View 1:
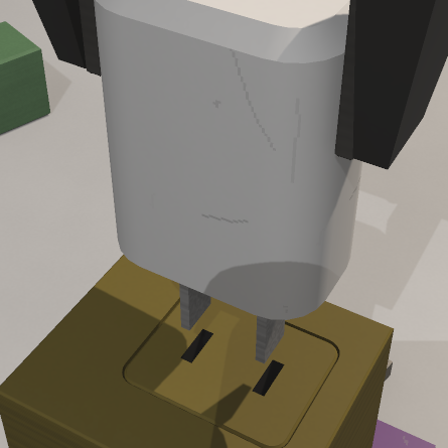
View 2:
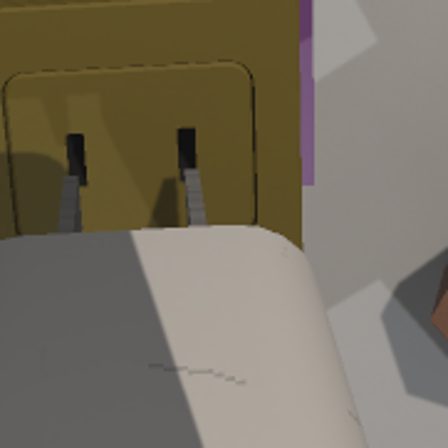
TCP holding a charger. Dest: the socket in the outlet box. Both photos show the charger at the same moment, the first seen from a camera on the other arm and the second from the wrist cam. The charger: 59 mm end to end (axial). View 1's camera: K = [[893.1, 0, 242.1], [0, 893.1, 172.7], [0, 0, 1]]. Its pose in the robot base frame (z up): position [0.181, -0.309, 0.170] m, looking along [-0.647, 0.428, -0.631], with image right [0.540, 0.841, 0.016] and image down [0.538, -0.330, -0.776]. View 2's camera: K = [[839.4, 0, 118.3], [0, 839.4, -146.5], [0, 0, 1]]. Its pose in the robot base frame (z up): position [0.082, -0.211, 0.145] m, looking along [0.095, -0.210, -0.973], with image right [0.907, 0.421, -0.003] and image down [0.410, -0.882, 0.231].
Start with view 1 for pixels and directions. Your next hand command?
It's lined up and straight, so push it straight in.
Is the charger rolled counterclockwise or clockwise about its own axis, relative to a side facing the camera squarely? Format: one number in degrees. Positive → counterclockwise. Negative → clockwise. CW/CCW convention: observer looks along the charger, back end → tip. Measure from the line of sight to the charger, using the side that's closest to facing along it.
-29
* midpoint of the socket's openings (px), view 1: (232, 361)
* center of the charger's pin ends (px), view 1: (232, 332)
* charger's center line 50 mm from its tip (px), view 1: (235, 45)
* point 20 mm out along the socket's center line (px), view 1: (233, 270)
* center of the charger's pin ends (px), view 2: (132, 196)
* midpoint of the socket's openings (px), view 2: (131, 157)
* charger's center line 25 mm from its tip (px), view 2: (136, 398)
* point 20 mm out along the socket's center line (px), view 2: (134, 285)
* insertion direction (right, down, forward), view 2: [0.00, -0.23, 0.97]
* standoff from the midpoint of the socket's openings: 0.69 cm
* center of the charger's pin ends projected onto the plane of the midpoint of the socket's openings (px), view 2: (132, 158)
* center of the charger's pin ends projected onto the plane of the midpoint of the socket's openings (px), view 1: (232, 362)
